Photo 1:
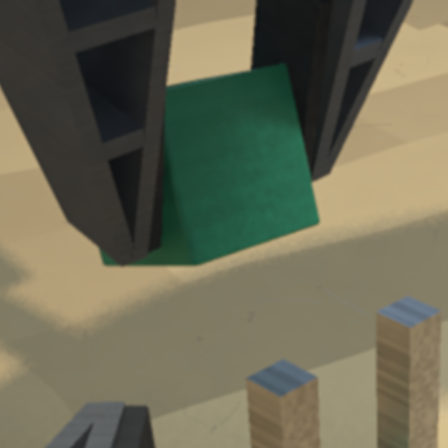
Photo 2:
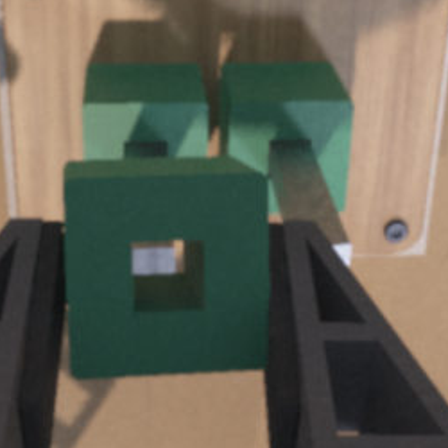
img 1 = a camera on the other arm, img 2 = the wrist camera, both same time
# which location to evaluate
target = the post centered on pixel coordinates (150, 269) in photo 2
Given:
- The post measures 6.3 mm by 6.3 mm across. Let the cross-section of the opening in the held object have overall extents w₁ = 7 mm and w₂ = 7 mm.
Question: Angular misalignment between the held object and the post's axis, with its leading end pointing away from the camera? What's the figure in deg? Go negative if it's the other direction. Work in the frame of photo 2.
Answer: 19
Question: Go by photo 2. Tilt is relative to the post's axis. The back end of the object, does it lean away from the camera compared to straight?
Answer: No
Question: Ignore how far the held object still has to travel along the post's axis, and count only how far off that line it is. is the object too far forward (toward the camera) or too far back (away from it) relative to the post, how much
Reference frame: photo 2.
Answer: too far forward, 11.6 mm
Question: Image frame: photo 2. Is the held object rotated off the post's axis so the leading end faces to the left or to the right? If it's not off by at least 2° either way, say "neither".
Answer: Left
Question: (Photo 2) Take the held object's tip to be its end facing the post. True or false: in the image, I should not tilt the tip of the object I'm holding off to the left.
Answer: True
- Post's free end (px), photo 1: [281, 377]
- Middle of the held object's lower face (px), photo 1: [212, 245]
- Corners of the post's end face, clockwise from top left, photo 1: [245, 378], [283, 358], [317, 377], [280, 397]
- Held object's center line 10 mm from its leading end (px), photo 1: [192, 164]
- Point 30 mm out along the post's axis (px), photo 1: [269, 146]
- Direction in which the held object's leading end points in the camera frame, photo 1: [0.19, 0.93, 0.31]
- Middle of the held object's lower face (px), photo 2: [152, 243]
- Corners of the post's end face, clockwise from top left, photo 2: [126, 249], [174, 248], [174, 289], [127, 290]
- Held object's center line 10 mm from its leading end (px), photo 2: [160, 259]
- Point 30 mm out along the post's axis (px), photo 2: [157, 409]
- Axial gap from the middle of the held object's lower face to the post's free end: 14.1 mm
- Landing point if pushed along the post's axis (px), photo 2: [150, 190]
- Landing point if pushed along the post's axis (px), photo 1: [220, 344]
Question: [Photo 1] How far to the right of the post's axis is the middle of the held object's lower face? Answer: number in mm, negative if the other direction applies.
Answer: -7.4
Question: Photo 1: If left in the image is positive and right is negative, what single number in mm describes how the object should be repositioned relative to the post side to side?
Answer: -7.4 mm
